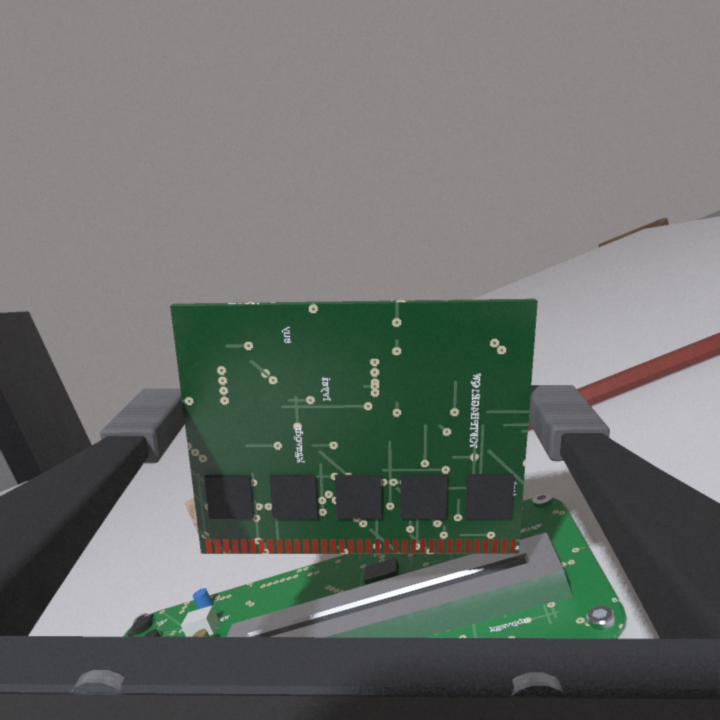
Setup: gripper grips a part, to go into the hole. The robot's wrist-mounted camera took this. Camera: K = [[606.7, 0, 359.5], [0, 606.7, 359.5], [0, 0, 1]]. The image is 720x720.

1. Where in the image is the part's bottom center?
(358, 552)
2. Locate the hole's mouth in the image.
(381, 599)
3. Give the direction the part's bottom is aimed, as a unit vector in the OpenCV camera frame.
[0.02, 0.95, 0.32]
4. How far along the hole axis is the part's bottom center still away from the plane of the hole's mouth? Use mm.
18.6 mm
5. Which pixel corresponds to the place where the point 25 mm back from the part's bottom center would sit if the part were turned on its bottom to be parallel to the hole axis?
(318, 453)
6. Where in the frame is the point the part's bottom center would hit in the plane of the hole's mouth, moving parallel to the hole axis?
(386, 622)
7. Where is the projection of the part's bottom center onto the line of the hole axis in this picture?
(355, 533)
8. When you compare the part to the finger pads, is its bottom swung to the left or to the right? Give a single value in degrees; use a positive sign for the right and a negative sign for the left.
0
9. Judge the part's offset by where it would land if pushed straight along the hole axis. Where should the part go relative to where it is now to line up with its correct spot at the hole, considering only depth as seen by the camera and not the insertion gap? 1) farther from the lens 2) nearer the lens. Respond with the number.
1
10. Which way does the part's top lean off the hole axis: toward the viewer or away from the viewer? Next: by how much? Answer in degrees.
Toward, 12°
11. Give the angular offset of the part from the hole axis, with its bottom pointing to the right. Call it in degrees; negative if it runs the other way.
-17
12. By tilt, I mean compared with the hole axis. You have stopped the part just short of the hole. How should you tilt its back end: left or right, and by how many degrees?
Left, 17°
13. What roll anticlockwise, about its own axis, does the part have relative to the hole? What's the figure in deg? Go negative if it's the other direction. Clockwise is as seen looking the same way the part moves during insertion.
2
